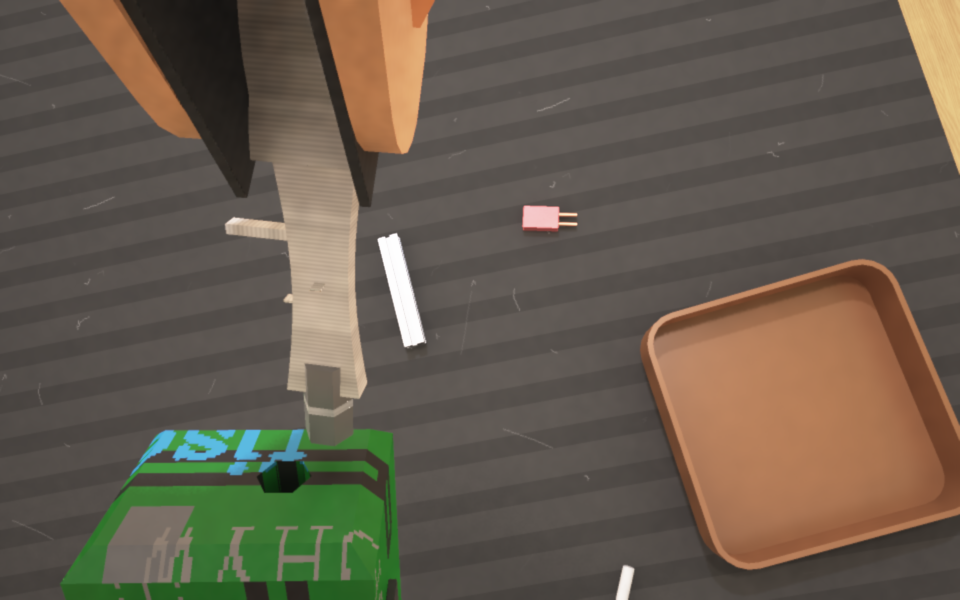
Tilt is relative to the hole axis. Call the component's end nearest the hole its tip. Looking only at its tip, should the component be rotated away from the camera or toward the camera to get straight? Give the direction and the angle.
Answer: Toward the camera, 2°
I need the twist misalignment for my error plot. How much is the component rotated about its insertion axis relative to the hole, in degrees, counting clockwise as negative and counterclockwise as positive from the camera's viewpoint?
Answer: -9°
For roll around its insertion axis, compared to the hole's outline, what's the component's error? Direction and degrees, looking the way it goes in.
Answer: Clockwise 9°
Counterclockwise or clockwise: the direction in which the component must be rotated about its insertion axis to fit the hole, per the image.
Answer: counterclockwise
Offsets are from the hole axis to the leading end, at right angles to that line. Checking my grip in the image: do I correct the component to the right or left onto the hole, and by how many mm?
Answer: Left, 4.6 mm
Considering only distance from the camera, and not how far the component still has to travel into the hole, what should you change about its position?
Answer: Move it closer to the camera
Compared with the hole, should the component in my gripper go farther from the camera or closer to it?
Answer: It should go closer to the camera.
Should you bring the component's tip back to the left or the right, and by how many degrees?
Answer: The right, 3°
